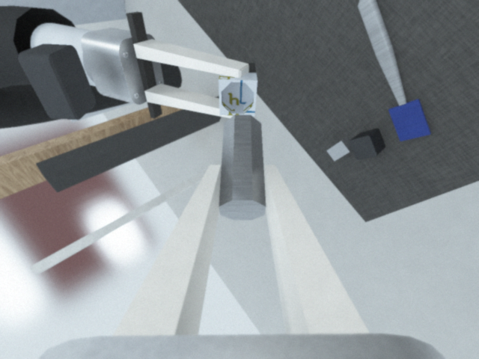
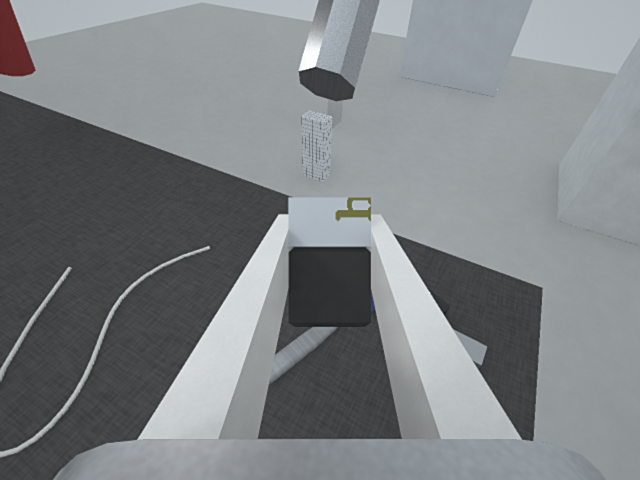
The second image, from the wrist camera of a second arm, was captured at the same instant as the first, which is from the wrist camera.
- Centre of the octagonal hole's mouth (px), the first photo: (237, 98)
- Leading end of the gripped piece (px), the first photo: (242, 128)
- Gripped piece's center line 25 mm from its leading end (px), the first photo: (242, 161)
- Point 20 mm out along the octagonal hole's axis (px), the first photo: (237, 110)
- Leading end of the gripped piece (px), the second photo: (326, 85)
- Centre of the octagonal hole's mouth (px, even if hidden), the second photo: (329, 203)
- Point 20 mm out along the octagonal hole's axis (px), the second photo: (329, 151)
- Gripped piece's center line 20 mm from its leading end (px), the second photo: (340, 37)
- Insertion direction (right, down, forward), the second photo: [0.00, 1.00, -0.02]
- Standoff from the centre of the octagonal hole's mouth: 47.4 mm
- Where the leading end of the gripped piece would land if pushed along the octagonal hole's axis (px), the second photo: (326, 204)
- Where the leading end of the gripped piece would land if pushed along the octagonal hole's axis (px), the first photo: (242, 97)
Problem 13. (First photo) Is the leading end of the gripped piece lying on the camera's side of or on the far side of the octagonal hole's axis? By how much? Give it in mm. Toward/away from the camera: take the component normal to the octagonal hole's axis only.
1.1 mm to the camera's side
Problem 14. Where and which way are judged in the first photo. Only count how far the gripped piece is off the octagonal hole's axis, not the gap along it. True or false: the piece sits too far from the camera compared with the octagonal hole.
False
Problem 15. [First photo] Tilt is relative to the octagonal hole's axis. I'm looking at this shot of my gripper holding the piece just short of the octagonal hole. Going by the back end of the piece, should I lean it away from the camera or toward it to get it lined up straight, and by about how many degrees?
Toward the camera, 16°
